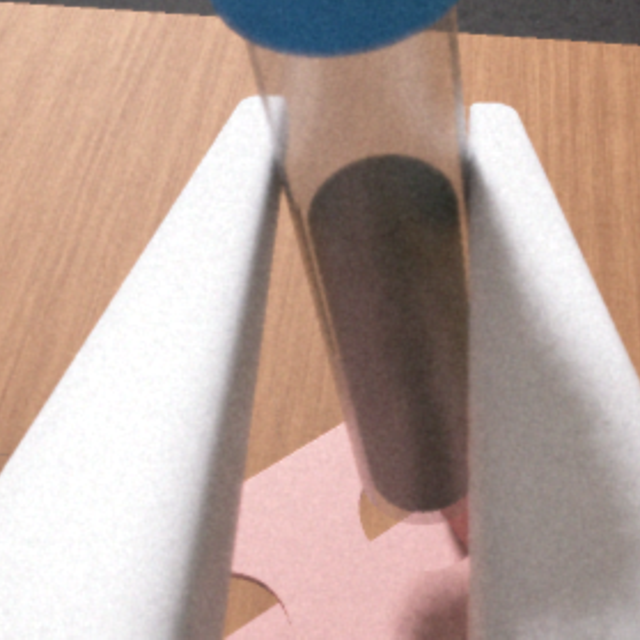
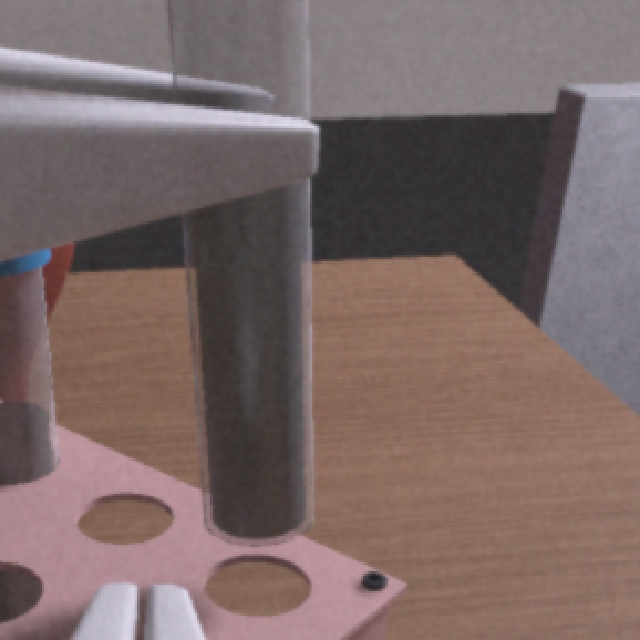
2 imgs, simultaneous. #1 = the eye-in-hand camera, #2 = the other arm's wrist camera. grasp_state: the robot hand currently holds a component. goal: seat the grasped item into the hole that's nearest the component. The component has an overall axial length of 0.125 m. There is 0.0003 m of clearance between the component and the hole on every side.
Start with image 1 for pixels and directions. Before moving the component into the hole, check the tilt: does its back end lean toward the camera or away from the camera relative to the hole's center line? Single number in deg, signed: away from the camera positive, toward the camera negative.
-3
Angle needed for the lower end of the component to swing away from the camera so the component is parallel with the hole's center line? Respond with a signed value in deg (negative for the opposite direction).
-3
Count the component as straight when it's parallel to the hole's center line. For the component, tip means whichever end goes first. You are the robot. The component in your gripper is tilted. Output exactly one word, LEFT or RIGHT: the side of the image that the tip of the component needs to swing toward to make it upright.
LEFT
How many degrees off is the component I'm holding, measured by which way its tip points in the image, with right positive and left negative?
6°
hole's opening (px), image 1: (425, 505)
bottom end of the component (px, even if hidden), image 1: (426, 461)
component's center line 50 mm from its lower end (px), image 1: (397, 295)
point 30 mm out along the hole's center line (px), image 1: (429, 416)
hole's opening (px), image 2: (257, 584)
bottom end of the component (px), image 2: (258, 523)
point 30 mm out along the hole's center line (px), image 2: (262, 466)
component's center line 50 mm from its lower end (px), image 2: (249, 289)
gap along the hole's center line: 16.0 mm
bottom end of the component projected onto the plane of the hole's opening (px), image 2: (256, 583)
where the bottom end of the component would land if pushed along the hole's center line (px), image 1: (423, 506)
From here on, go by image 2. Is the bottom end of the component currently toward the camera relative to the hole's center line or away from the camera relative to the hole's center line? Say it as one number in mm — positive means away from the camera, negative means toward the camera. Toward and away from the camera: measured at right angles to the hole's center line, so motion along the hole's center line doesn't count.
0.2
